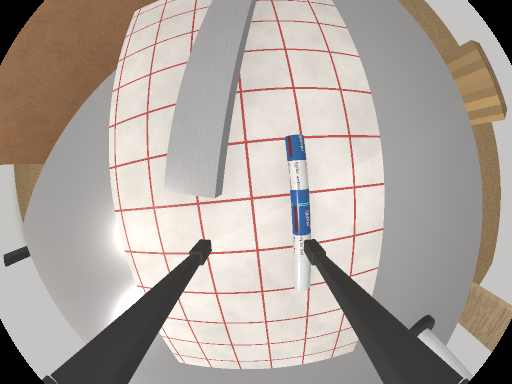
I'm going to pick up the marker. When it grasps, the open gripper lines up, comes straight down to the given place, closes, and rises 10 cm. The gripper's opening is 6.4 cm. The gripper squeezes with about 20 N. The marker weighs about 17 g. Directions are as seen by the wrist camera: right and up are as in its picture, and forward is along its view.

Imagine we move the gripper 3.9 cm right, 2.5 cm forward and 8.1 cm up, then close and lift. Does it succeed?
Yes

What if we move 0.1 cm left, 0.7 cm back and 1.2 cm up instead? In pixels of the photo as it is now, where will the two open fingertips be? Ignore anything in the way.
(206, 230) and (305, 230)

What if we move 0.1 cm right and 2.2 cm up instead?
(212, 214) and (306, 214)

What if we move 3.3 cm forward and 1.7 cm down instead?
(221, 253) and (293, 253)

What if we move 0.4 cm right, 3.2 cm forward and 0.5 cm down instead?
(225, 240) and (298, 240)

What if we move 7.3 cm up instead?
(211, 140) and (303, 139)
